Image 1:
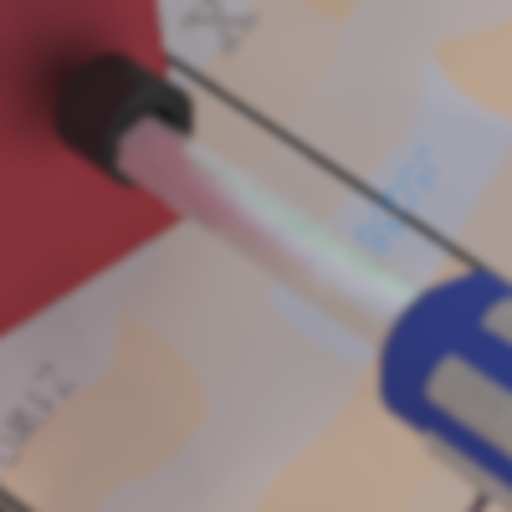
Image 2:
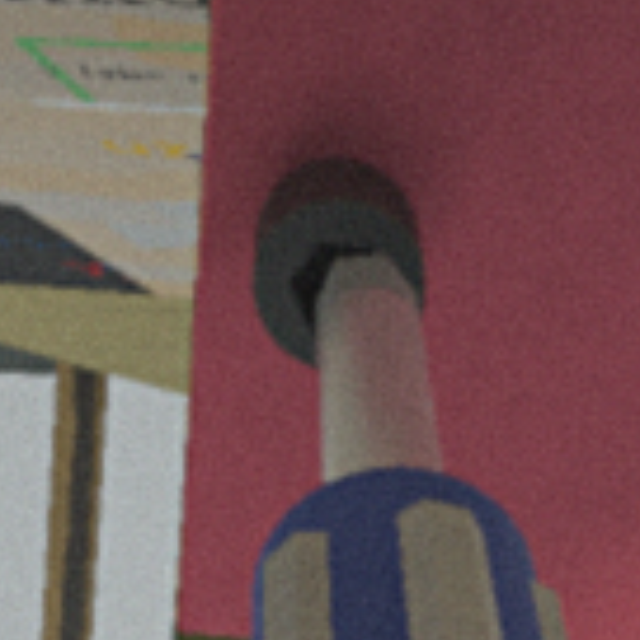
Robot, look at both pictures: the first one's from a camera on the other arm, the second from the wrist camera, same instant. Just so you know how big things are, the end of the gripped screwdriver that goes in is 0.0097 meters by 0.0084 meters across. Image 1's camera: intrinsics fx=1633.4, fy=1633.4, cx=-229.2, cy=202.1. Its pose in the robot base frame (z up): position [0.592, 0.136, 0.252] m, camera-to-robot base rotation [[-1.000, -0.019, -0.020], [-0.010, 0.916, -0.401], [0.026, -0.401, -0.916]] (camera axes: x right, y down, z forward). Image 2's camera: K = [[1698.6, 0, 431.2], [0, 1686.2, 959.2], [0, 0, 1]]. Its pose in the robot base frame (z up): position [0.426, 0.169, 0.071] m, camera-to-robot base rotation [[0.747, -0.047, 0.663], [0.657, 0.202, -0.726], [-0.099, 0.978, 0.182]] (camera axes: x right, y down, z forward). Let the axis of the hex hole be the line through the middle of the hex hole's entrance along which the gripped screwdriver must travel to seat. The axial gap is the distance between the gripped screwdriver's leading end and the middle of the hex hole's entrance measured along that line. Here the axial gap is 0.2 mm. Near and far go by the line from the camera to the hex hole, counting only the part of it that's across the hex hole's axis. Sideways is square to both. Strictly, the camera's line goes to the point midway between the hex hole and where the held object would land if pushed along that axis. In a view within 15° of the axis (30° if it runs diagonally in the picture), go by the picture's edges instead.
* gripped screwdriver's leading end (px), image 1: (139, 144)
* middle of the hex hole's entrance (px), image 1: (152, 137)
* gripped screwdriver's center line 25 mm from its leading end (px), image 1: (259, 224)
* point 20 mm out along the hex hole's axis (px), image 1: (248, 198)
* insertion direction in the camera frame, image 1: [-0.49, -0.45, 0.75]
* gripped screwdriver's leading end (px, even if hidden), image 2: (365, 298)
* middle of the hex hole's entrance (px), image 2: (339, 290)
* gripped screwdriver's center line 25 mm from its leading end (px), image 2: (376, 409)
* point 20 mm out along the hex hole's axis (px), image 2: (343, 375)
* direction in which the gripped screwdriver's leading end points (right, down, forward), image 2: [-0.07, -0.68, 0.73]
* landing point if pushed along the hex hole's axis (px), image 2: (365, 297)
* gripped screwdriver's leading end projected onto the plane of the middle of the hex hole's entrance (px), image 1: (138, 144)
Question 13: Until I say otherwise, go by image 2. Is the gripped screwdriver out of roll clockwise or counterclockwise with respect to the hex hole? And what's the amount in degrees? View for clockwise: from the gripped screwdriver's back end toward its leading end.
14.8 degrees counterclockwise
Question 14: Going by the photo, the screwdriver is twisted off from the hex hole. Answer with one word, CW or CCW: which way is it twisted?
CCW
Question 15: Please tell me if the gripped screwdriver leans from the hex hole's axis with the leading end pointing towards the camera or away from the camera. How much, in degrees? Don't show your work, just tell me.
0.3 degrees towards
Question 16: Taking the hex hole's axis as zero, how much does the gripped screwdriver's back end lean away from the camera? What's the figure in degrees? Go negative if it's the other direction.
0.3
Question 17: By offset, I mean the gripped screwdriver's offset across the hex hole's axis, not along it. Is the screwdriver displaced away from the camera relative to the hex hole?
Yes
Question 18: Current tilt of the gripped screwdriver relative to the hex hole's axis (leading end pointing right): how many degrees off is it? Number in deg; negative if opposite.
-0.6
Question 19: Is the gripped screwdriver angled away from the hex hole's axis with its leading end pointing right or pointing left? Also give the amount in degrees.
0.6 degrees left
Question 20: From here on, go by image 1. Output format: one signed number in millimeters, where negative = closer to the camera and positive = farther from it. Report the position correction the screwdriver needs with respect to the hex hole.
1.8
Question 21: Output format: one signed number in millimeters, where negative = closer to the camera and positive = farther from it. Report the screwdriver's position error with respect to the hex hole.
-1.8
